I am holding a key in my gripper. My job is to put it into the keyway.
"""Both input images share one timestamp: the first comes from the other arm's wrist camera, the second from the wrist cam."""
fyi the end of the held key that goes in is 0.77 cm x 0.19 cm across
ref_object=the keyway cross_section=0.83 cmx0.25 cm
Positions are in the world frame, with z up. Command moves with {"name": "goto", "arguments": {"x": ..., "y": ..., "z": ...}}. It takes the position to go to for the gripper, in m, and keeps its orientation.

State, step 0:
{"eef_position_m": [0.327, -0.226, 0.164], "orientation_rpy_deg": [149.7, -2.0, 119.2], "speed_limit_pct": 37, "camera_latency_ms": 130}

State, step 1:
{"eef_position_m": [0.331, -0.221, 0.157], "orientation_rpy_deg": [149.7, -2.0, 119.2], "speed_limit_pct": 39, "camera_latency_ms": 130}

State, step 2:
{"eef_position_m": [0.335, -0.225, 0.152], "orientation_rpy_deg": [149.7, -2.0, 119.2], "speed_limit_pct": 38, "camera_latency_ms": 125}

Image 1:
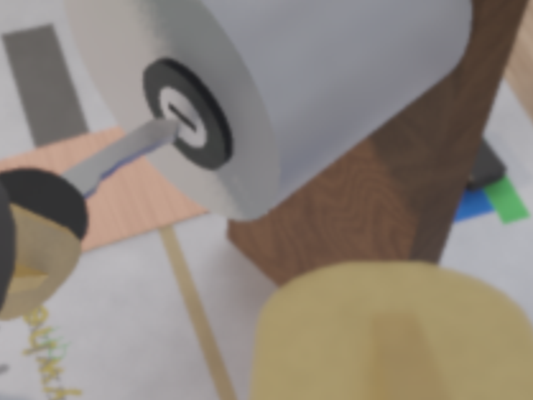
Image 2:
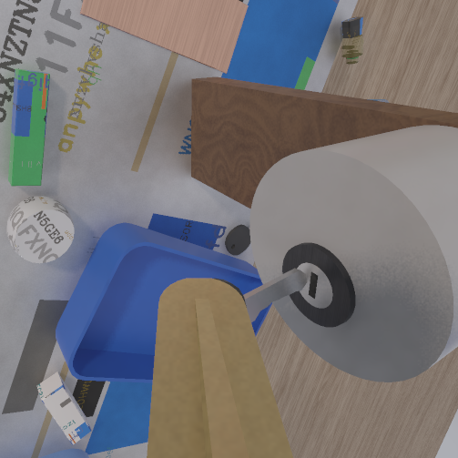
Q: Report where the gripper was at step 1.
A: [0.331, -0.221, 0.157]
